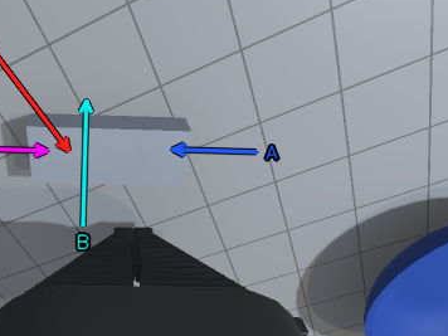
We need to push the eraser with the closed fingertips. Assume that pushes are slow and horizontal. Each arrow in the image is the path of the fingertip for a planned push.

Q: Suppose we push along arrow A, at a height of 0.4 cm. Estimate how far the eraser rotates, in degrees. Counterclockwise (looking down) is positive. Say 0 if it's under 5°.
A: 0
